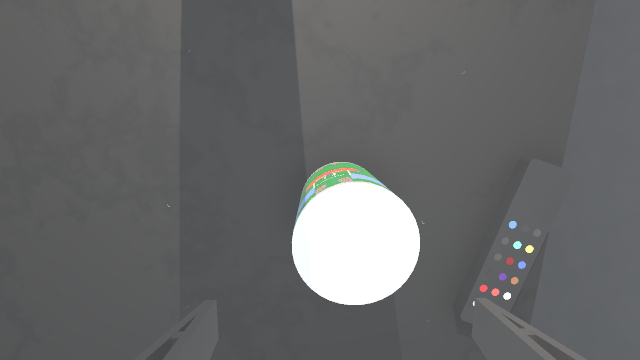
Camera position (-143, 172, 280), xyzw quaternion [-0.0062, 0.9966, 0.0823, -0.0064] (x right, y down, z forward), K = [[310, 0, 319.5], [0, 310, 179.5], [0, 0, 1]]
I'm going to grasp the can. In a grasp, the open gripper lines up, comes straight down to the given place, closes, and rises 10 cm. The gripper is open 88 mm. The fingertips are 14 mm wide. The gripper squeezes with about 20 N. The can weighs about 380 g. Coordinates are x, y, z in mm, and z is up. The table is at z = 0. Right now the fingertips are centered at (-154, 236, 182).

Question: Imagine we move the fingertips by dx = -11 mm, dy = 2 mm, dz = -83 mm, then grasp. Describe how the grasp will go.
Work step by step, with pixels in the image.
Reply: Open fingertips: (279, 239) and (424, 239)
Their height above the table: 100 mm
Way in: clear.
The fingers overlap it by 10 mm from their tips.
Width at the pads: 73 mm
Once gripped, the pads press on it head-on.
Weight: about 380 g
Center of mass: (346, 218), 1 mm horizontally from the middle of where it's gripped
The pads can hold that.
Answer: It's held firmly, and lifts cleanly.
